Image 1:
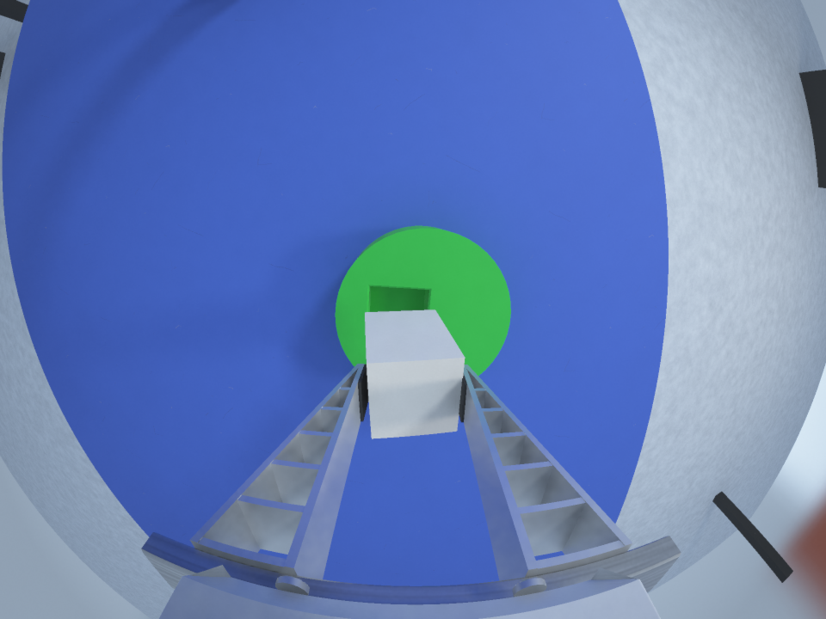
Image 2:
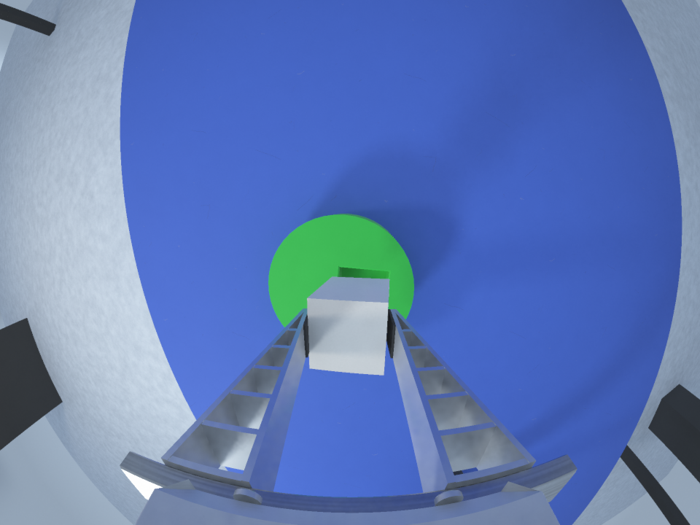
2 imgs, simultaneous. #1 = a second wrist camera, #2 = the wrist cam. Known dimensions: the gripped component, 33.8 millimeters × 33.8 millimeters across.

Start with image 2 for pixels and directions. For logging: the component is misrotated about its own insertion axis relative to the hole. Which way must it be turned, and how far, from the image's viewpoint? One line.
clockwise 4.0 degrees

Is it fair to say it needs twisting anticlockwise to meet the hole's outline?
No
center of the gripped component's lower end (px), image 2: (359, 305)
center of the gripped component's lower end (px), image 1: (400, 343)
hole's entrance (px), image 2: (362, 293)
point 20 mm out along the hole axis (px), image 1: (398, 328)

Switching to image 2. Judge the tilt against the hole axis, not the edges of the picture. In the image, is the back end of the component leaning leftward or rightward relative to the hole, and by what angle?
Leftward, 4.8°

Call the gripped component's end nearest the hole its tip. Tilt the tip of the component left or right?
Left
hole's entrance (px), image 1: (397, 317)
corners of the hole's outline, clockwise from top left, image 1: (369, 286), (429, 290), (424, 345), (367, 342)
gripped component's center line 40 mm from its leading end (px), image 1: (412, 387)
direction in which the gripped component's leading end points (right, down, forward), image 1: [-0.15, -0.34, 0.93]
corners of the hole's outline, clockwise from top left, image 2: (339, 267), (389, 271), (383, 317), (336, 313)

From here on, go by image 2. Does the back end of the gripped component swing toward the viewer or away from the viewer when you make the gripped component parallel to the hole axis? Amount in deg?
away, 2.8°

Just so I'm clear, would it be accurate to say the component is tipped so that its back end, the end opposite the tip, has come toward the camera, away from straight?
Yes
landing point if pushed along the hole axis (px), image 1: (398, 321)
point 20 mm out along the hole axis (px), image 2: (361, 302)
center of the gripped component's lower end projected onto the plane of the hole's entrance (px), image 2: (361, 289)
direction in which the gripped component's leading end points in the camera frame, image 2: [0.15, -0.13, 0.98]

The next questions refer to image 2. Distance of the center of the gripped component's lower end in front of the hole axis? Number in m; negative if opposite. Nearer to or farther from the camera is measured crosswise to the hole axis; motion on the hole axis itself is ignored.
0.0026

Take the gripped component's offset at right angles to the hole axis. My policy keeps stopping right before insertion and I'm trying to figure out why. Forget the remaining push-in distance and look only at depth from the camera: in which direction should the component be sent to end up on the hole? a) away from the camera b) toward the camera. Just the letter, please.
a
